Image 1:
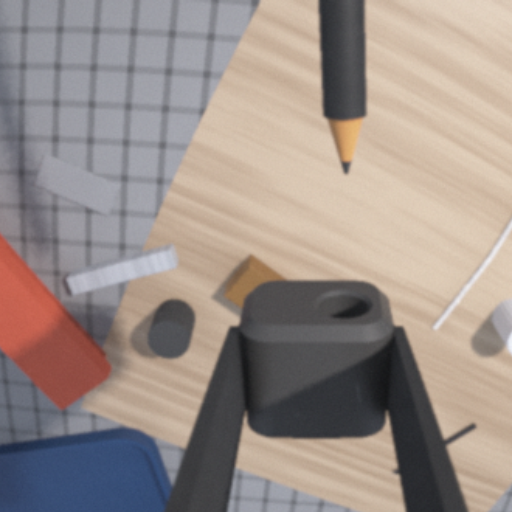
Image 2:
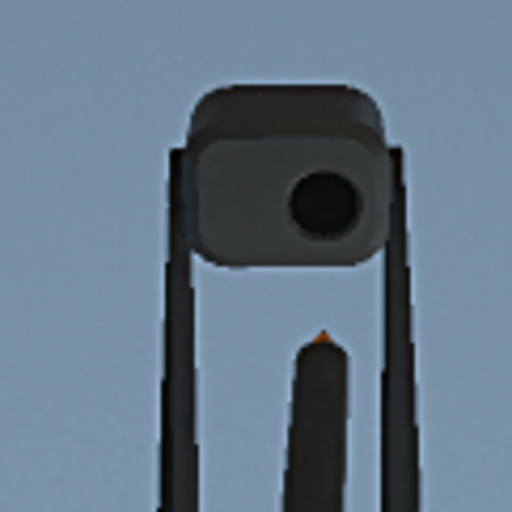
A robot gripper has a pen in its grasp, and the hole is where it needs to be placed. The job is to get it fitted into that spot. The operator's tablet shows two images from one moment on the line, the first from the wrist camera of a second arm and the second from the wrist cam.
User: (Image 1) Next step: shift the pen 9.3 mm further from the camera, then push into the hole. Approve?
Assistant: Not yet. Swing the pen's tail end 2 degrees to the right and 3 degrees further from the camera, pivoting on its leading end. Then make that move, and slide it straight in.
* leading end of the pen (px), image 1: (346, 173)
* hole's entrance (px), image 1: (343, 303)
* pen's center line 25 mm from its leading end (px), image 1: (342, 25)
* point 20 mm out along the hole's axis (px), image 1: (345, 209)
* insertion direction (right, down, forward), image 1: [0.00, 0.82, 0.57]
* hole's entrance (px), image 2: (323, 205)
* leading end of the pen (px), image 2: (324, 332)
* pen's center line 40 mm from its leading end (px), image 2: (315, 470)
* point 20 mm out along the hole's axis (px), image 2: (326, 245)
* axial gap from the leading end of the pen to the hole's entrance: 30.1 mm
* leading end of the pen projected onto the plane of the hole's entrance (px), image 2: (320, 263)
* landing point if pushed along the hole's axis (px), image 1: (342, 327)
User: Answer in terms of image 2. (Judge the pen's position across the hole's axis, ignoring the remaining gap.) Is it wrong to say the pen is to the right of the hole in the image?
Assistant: Yes
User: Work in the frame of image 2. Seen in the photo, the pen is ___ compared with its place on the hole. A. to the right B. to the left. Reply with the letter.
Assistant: B
